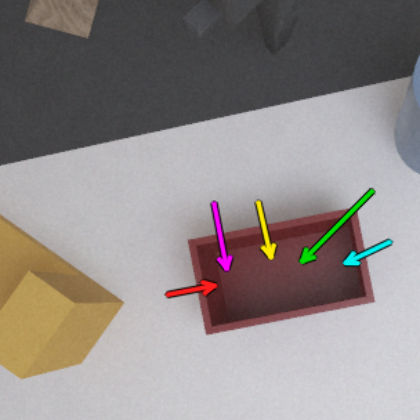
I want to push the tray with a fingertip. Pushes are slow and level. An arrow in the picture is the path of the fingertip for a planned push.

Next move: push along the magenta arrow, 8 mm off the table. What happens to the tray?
It slides, and turns counterclockwise by about 25° (seen from above).
